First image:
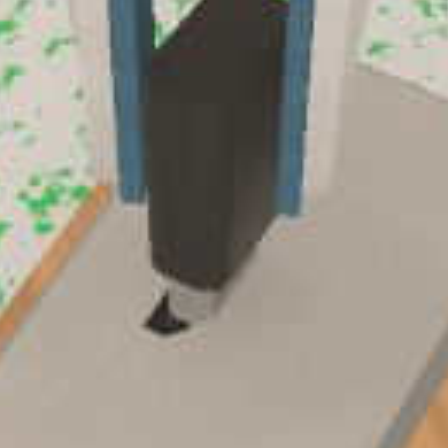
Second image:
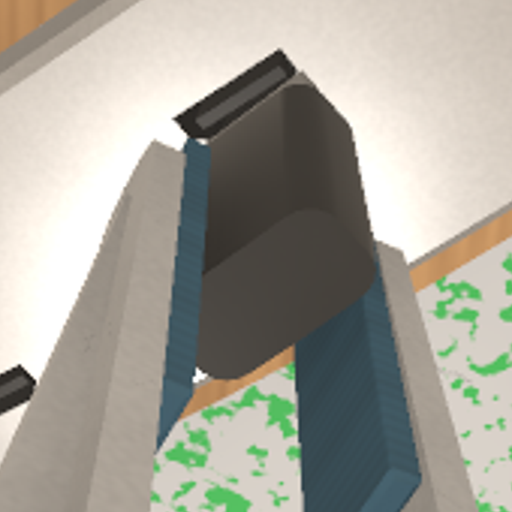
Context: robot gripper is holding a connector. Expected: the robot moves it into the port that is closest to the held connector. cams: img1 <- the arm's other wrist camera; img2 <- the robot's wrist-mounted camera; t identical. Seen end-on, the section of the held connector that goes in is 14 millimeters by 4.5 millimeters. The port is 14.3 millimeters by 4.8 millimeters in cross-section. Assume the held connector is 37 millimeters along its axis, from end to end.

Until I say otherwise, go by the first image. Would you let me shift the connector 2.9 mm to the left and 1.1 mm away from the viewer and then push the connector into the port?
Not yet. Tilt the connector's rear end 6 degrees to the left and 6 degrees toward the viewer, pivoting on its tip. Then make that move, and push it straight in.
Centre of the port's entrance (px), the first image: [193, 287]
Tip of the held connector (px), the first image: [218, 281]
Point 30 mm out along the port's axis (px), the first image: [161, 130]
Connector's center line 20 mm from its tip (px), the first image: [219, 162]
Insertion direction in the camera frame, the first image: [0.03, 0.45, 0.89]
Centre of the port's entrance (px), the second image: [239, 101]
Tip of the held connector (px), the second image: [262, 125]
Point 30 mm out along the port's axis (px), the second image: [190, 245]
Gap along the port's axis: 2.0 mm
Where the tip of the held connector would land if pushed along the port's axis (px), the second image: [265, 117]
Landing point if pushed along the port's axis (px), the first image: [219, 290]
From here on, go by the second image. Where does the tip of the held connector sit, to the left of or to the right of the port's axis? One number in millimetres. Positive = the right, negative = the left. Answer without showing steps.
3.0
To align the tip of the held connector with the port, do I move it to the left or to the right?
Left
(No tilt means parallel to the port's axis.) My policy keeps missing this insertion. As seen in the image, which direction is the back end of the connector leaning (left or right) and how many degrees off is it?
Right, 6 degrees
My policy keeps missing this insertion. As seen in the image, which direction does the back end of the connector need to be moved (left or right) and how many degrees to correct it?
Left, 6 degrees
